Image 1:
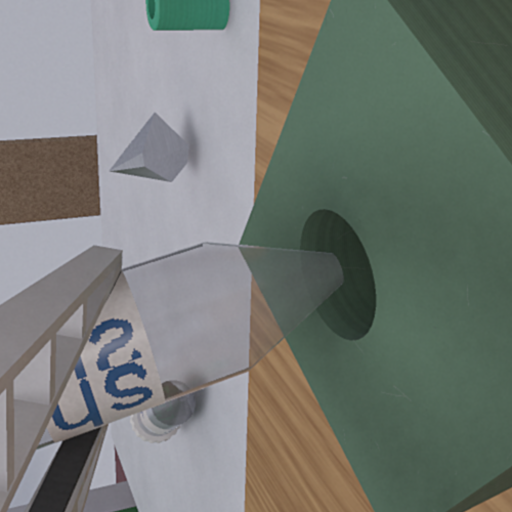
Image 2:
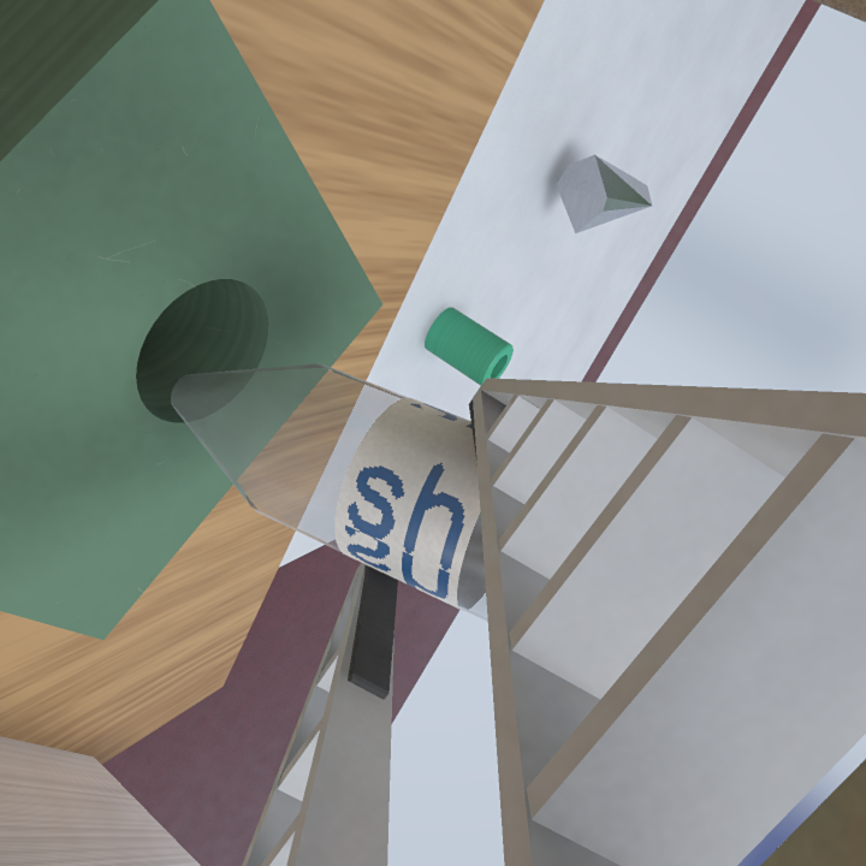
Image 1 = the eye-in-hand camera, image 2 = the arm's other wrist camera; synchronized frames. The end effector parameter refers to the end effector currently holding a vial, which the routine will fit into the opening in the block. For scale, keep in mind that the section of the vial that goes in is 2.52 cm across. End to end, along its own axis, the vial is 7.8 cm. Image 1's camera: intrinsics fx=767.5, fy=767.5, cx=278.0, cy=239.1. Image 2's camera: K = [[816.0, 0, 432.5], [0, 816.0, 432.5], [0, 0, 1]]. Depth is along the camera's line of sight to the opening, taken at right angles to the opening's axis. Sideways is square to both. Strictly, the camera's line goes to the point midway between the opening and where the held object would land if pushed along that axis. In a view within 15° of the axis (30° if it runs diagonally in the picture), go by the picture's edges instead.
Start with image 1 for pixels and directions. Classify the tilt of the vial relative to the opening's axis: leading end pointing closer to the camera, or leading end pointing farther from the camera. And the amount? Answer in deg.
12 degrees closer

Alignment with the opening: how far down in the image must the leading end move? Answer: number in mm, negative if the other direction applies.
+1.2

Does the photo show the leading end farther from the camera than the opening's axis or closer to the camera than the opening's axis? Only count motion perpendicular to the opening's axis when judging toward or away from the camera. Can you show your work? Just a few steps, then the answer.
Image 1: leading end at (336, 268), opening at (335, 275)
Image 2: leading end at (184, 392), opening at (206, 353)
Let g be the gap along the axis, d the offset away from image 1's camera, and s the offset downward in image 1
s ≈ -1.2 mm
In image 1 it looks -0.5 mm out along the axis: 0.87 g + 0.5 d = -0.5
In image 2 it looks 7.4 mm across the axis (down is positive): -0.86 d - 0.52 s = 7.4
Solving: g = 4.0 mm, d = -7.9 mm
So: Closer
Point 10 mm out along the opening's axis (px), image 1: (293, 287)
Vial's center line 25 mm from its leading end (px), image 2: (307, 445)
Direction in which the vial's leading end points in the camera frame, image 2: [-0.87, -0.35, 0.35]
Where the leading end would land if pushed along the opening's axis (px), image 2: (169, 381)
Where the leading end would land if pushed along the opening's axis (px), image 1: (353, 263)

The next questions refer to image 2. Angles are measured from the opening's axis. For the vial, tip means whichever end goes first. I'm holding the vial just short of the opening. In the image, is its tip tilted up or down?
Down

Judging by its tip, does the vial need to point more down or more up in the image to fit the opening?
up
